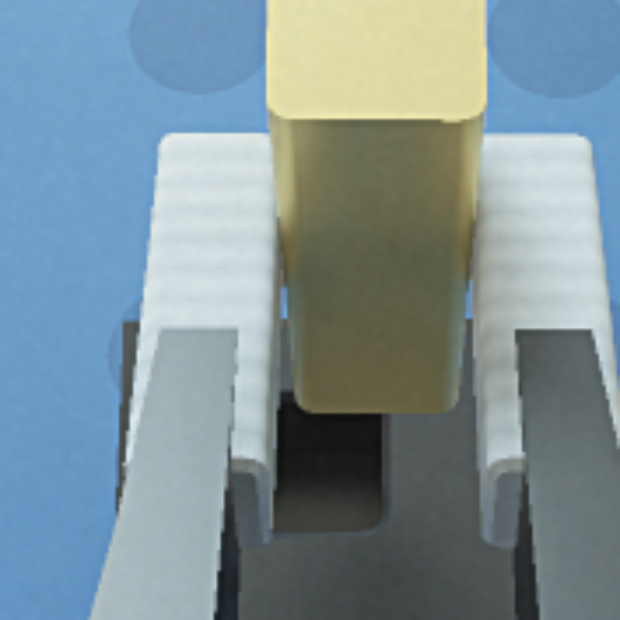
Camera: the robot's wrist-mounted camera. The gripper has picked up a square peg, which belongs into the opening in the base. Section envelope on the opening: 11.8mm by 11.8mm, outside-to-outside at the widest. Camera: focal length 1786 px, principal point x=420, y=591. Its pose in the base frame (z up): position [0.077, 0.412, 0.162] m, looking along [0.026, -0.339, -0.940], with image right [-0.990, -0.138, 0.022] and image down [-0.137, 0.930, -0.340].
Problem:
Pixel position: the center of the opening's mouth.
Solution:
x=310, y=462
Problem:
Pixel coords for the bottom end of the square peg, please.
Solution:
x=377, y=339
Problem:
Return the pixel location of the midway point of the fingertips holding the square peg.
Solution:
x=376, y=177
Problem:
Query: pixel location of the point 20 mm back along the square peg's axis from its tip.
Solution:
x=376, y=178
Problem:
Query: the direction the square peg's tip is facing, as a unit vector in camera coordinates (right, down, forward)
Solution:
[-0.02, 0.34, 0.94]
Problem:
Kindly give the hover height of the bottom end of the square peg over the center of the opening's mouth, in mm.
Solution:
24.1
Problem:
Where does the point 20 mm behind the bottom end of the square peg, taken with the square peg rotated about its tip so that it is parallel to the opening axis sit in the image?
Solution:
x=376, y=178
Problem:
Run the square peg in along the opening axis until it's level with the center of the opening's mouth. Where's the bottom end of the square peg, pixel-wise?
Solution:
x=377, y=478
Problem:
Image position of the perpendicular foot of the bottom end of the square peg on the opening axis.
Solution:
x=298, y=320
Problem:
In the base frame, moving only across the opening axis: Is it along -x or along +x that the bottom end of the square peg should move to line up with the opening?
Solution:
+x
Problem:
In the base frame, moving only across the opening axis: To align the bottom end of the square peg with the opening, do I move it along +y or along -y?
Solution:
-y
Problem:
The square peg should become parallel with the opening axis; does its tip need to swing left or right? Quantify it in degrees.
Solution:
0 deg
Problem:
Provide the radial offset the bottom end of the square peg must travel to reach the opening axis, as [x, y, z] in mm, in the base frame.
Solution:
[5.6, -0.7, 0.0]
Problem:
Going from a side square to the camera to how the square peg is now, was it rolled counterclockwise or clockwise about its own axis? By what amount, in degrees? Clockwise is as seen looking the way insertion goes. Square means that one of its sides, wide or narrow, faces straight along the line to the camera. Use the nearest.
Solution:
0 deg
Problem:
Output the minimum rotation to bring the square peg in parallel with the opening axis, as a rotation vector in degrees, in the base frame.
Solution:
[0, 0, 0]
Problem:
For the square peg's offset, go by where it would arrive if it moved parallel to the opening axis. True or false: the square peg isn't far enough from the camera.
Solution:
True
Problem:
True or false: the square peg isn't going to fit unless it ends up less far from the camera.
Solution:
False
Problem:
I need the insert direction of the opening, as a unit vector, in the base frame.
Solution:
[0.00, 0.00, -1.00]
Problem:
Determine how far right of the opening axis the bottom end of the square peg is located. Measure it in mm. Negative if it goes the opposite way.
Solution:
+5.4
